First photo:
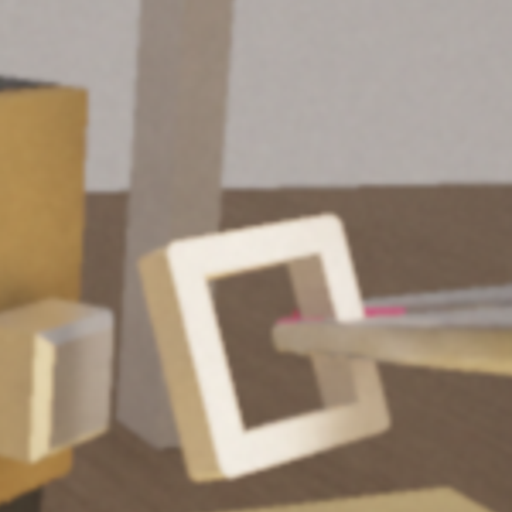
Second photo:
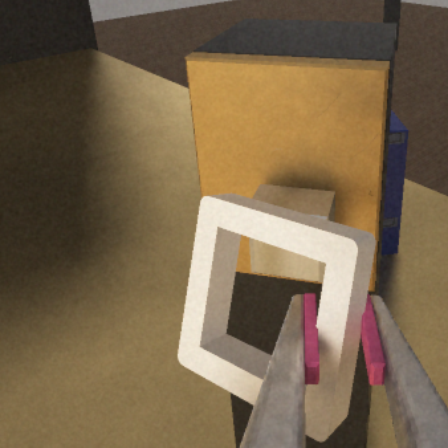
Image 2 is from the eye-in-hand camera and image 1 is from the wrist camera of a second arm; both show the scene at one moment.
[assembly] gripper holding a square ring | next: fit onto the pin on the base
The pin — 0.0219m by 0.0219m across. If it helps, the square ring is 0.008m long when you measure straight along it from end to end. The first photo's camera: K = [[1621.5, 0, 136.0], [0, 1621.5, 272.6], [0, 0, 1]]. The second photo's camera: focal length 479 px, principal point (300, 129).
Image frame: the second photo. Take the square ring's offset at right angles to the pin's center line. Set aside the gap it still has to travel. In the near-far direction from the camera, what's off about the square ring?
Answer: It's too near the camera.
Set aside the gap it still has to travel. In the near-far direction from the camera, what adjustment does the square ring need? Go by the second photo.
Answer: Move it farther from the camera.
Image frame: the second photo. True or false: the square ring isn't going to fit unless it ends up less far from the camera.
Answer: False
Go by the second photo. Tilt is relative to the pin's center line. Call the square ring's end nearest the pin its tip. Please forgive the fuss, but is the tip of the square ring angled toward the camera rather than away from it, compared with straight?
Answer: No
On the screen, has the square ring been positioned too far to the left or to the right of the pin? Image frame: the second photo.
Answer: It has been positioned too far to the right.
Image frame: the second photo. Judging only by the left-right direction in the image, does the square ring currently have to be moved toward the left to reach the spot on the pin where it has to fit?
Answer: Yes
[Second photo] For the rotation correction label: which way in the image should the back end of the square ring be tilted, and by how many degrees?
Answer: Right, 26°
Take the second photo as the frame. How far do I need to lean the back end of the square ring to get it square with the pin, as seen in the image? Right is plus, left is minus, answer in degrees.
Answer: 26°
